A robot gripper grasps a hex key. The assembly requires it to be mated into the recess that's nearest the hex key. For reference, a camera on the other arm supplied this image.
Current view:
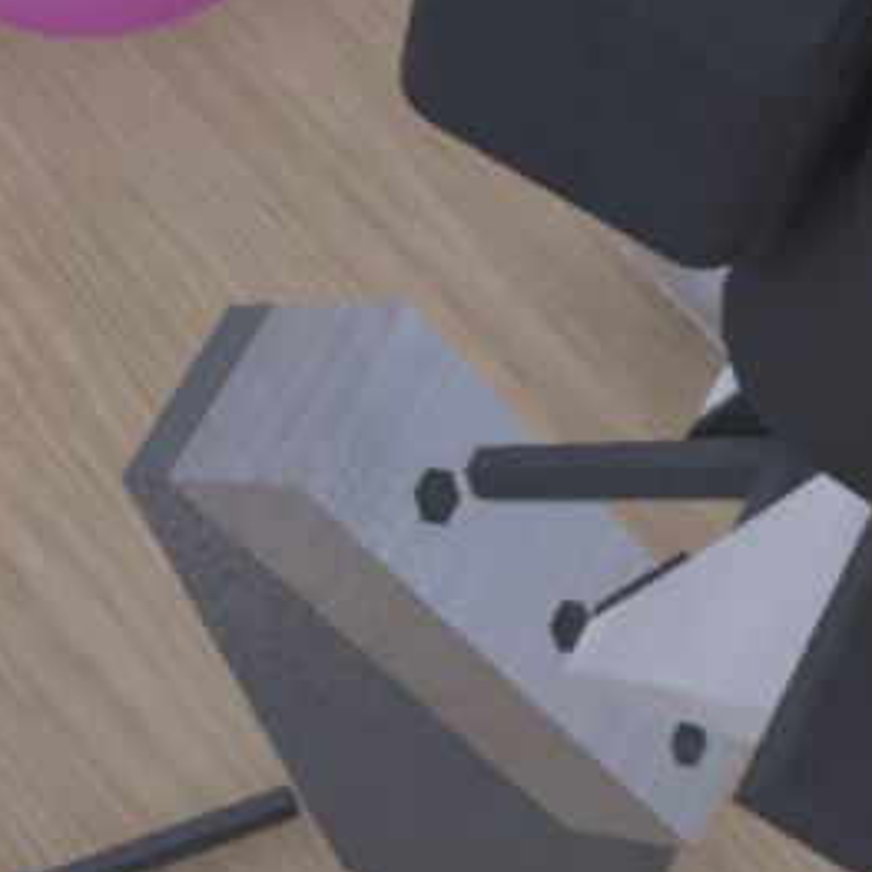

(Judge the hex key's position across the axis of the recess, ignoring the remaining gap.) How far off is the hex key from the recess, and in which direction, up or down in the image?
3 mm up
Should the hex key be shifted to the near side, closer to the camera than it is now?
No
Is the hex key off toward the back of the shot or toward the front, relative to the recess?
Toward the front
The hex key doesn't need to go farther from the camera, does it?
Yes, it does.
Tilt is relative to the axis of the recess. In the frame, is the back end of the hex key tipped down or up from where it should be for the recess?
up
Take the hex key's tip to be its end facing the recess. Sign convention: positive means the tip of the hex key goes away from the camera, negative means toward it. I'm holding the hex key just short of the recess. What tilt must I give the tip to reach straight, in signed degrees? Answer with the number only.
-3
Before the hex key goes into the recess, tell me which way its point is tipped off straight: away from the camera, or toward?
Away
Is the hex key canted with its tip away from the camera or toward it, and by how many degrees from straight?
Tip away from the camera, 3°
